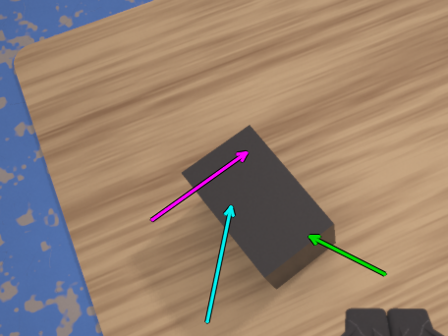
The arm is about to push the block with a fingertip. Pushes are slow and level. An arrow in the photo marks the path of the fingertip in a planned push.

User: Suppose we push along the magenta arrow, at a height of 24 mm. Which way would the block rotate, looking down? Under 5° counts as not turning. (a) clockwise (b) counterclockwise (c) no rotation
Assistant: a
